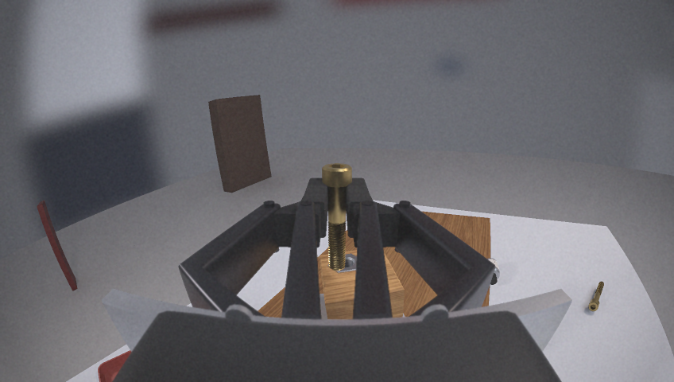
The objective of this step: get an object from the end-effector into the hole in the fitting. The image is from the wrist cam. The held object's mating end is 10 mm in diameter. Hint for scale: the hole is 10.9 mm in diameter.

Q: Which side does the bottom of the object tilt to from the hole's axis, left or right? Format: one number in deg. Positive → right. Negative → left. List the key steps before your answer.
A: Bottom at [337, 266]
50 mm back along its center line: [337, 186]
If it were straight, that would be at [327, 187]
The difference has a component of 9.1 px right
At about 1.91 px/mm, that's 9.1 / 1.91 = 4.8 mm
Its top leans asin(4.8 / 50) = 6° that way, so its bottom points left
Answer: -6
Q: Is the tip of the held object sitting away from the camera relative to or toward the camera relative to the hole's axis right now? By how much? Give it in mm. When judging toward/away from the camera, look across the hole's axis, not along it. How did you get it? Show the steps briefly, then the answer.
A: Bottom at [337, 266], hole at [345, 262]
Gap along the axis ≈ 11.2 mm
Pushed straight in, it lands at [338, 280]
Its miss has a component of 18.0 px toward the camera
Scale that way ≈ 0.88 px/mm
Offset = 18.0 / 0.88 = 20.5 mm
Answer: 20.5 mm toward
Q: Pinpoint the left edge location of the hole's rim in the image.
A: [337, 262]
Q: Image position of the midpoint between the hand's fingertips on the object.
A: [336, 193]
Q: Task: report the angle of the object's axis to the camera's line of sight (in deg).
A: 55
